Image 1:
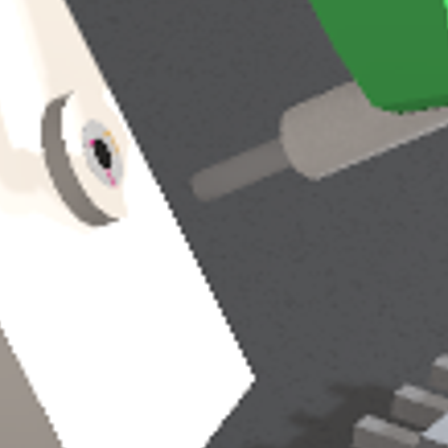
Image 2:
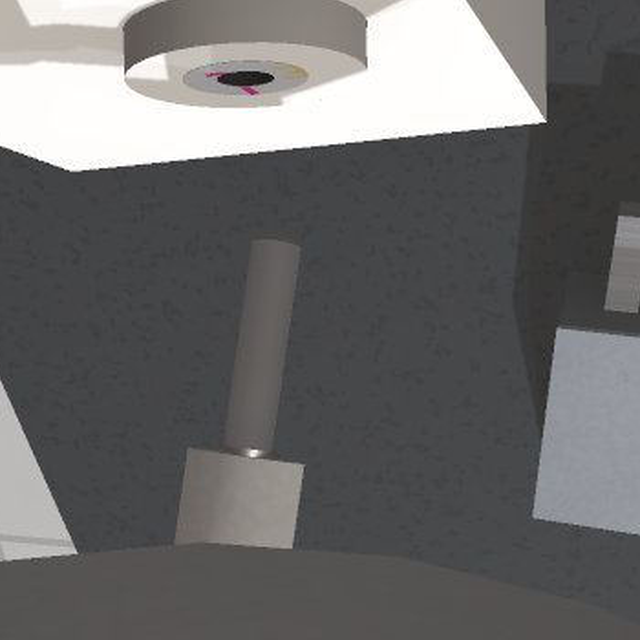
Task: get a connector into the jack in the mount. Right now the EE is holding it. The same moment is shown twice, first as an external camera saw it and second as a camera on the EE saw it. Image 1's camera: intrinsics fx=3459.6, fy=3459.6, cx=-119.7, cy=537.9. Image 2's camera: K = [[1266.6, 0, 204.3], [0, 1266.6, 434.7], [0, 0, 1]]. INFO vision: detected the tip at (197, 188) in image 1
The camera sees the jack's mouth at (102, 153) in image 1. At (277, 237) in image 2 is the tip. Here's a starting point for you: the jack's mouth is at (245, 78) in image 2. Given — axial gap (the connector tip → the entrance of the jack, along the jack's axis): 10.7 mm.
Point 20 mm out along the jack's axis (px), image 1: (230, 102)
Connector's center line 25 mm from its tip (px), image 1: (348, 124)
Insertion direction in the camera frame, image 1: [-0.79, 0.27, 0.55]
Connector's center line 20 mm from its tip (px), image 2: (242, 479)
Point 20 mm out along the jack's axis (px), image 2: (250, 346)
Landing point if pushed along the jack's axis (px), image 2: (275, 105)
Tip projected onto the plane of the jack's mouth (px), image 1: (130, 214)

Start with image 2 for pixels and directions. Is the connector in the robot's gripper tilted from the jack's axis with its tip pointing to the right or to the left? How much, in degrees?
Right, 9°

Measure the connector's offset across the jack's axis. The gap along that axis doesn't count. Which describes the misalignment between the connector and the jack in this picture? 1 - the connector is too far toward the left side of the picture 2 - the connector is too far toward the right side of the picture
2

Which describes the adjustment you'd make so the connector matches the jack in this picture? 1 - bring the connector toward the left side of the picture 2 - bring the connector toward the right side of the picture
1

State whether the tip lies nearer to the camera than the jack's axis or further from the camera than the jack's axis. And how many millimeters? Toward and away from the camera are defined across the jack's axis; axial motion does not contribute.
Further, 8.6 mm

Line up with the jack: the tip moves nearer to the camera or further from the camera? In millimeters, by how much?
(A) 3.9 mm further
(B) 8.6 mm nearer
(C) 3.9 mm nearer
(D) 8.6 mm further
B

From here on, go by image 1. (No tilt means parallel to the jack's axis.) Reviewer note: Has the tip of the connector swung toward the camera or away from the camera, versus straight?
The tip has swung 9° away from the camera.
